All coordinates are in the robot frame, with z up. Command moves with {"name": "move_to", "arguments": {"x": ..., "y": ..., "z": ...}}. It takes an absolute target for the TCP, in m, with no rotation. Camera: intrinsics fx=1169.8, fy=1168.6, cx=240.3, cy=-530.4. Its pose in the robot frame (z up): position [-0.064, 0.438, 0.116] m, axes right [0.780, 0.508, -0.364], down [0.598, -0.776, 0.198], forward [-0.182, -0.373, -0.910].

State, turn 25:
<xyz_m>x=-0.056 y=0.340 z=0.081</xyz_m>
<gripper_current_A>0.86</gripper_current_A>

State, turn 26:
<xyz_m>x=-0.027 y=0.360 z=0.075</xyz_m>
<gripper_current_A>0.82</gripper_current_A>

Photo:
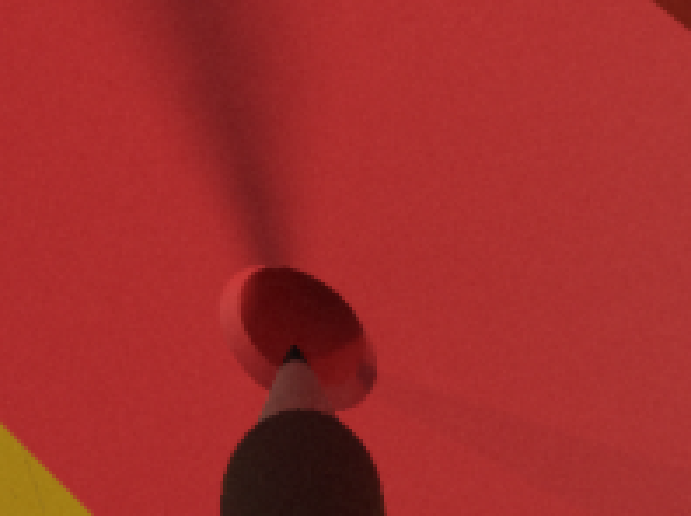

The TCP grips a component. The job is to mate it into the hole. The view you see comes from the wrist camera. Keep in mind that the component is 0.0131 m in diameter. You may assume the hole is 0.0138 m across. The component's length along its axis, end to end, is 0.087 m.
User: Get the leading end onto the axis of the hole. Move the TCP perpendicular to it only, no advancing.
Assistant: {"name": "move_to", "arguments": {"x": -0.028, "y": 0.361, "z": 0.075}}

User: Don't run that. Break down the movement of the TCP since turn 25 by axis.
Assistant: x=0.029 y=0.020 z=-0.006
